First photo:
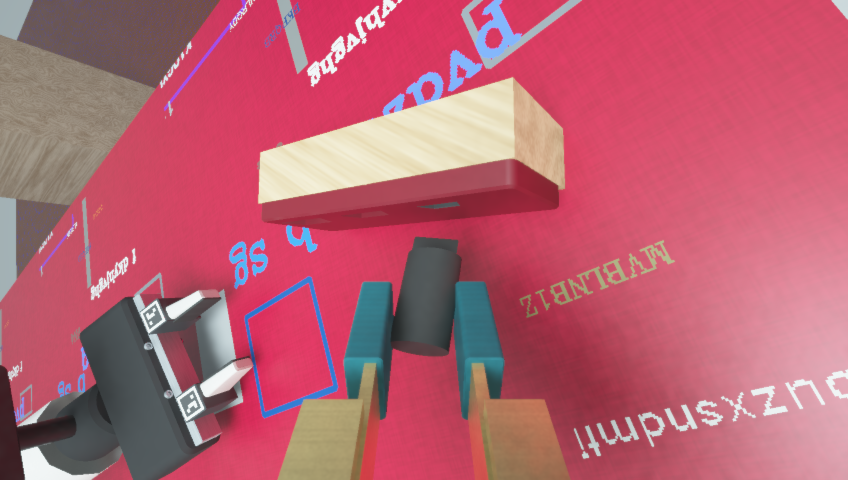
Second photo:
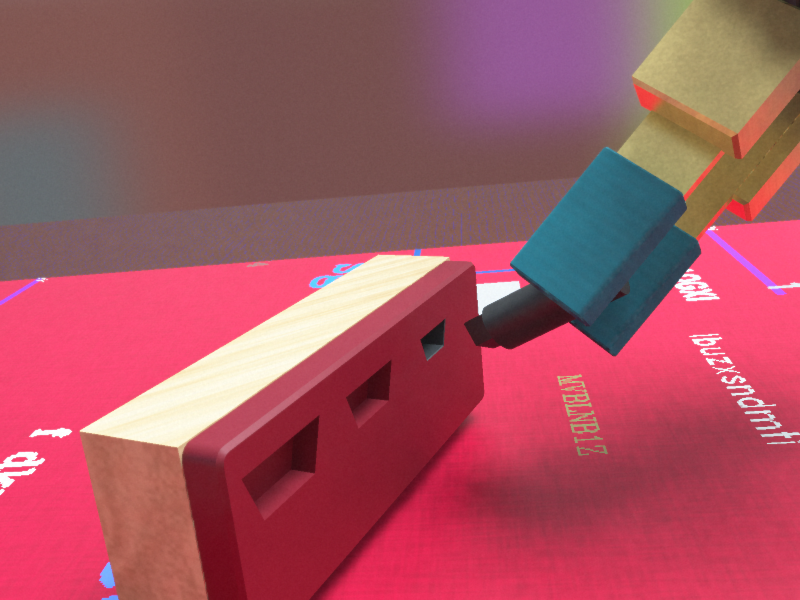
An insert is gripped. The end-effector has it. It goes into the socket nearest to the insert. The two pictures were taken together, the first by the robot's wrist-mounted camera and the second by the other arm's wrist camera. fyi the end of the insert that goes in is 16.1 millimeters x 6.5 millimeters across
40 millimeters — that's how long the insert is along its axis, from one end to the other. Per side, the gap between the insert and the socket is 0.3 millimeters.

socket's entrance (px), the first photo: [441, 205]
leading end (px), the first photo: [437, 242]
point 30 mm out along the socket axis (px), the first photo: [441, 286]
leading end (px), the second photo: [480, 336]
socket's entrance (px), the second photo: [434, 340]
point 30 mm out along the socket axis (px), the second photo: [538, 349]
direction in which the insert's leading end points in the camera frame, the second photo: [-0.79, 0.43, 0.43]
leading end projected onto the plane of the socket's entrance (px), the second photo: [433, 333]
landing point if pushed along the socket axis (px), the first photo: [437, 204]
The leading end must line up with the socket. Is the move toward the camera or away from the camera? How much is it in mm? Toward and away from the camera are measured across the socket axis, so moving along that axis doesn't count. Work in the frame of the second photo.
away, 1 mm
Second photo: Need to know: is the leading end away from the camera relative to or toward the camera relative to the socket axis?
toward
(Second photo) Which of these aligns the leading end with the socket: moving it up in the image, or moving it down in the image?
down
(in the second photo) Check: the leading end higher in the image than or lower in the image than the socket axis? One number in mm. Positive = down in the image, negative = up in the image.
-2
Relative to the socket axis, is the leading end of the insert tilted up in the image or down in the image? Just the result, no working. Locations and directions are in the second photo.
down
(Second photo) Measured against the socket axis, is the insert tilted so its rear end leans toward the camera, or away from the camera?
toward
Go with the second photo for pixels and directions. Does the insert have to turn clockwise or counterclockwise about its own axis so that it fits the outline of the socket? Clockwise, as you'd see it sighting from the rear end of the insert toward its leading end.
counterclockwise
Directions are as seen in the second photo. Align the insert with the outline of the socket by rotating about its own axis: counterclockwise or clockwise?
counterclockwise
